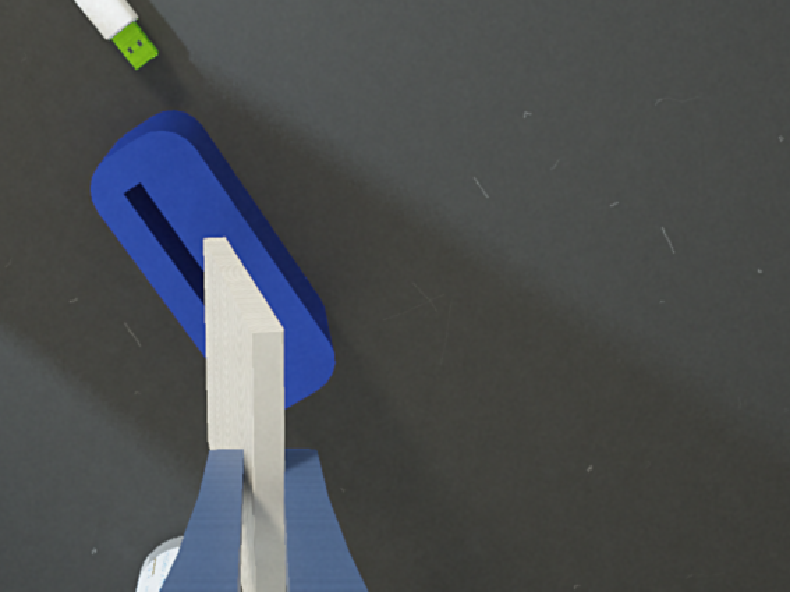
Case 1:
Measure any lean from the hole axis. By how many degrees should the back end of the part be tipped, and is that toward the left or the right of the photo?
7.5°, toward the left.
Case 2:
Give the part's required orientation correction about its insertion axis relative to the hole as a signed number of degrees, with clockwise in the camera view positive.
-33.1°
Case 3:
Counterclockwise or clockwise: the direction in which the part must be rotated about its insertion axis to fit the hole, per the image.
counterclockwise
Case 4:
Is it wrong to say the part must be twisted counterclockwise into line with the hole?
No
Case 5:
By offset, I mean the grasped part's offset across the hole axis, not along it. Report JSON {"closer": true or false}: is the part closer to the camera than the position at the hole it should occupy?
{"closer": false}
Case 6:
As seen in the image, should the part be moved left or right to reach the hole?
Left
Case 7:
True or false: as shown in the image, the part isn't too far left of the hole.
True
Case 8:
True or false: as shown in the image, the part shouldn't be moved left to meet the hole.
False
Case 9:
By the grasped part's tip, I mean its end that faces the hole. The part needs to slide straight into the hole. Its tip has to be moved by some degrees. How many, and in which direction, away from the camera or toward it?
9.3 degrees, toward the camera.
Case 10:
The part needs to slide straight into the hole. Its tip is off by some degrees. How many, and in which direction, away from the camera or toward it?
9.3 degrees, away from the camera.
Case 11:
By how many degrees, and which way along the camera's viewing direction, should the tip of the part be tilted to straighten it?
9.3° toward the camera
